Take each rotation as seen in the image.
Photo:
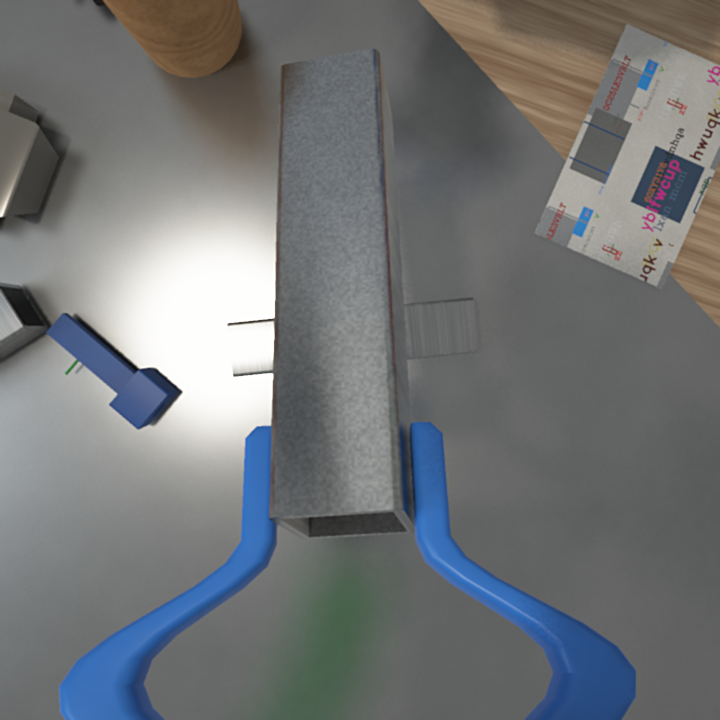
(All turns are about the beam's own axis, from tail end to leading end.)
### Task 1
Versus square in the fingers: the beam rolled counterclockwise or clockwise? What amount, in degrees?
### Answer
counterclockwise, 11°
